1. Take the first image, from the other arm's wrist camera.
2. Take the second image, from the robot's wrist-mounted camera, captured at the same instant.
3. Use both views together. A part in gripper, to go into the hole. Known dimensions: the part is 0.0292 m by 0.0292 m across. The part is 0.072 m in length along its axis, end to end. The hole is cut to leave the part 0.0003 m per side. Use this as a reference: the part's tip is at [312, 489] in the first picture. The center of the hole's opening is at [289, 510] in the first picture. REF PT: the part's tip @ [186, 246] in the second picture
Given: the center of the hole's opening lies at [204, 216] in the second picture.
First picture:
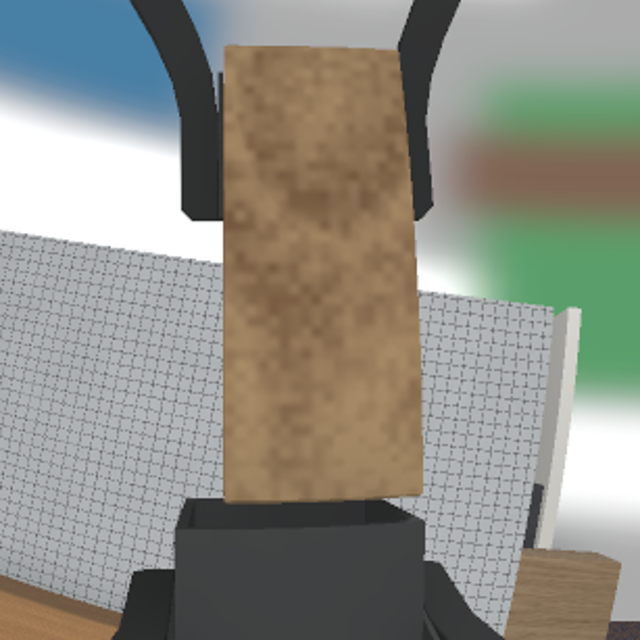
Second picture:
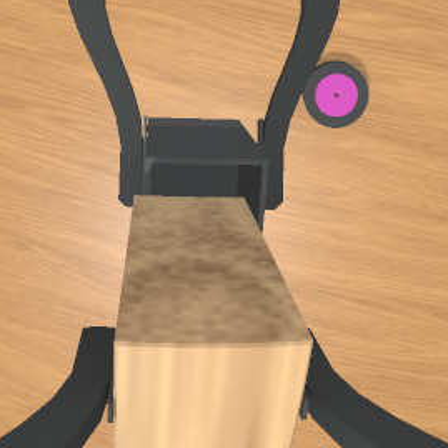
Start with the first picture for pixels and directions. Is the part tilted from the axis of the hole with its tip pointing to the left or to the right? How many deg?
0°
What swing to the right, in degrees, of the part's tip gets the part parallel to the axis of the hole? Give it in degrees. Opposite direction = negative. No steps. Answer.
0
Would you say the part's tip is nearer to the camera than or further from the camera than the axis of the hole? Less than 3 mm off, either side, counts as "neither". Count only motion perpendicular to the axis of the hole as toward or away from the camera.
Further
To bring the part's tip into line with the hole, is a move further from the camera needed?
No
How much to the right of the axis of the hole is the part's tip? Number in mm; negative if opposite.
3.6
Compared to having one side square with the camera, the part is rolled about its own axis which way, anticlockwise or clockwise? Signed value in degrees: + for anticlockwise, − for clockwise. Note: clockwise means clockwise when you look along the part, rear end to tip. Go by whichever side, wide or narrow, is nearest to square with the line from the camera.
8
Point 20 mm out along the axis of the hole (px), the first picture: [288, 382]
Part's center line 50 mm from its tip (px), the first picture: [307, 195]
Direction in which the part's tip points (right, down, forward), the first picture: [0.00, 0.97, -0.25]
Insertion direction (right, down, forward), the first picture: [0.00, 0.96, -0.27]
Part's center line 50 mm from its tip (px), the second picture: [199, 347]
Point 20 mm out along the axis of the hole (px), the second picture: [211, 246]
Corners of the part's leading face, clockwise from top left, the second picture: [135, 196], [242, 198], [233, 291], [133, 290]
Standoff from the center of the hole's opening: 2.3 mm
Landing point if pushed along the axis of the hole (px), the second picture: [186, 243]
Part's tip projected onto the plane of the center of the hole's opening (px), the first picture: [312, 502]
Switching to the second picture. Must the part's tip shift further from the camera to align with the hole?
No
